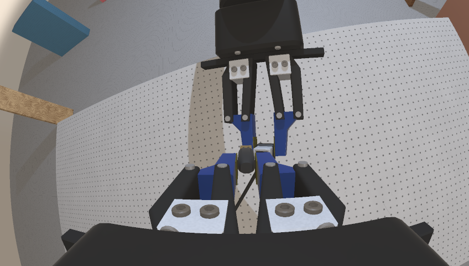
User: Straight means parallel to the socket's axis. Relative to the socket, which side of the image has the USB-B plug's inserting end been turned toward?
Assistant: Left

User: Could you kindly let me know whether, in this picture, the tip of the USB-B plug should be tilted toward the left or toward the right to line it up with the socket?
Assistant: The tip should be tilted toward the right.

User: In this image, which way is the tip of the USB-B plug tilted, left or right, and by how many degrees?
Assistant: Left, 14.9 degrees

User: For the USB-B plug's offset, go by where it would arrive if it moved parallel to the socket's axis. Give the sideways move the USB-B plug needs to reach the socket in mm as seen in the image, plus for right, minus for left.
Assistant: +10 mm

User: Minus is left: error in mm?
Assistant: -10 mm

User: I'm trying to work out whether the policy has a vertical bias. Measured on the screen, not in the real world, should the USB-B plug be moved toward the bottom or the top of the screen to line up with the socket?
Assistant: Bottom

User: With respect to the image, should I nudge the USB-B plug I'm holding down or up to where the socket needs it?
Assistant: down

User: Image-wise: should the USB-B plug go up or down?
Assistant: Down

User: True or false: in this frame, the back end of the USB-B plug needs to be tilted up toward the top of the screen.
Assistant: True

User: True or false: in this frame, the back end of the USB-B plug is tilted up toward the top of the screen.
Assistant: False

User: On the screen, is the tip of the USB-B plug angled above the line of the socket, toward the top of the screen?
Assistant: Yes
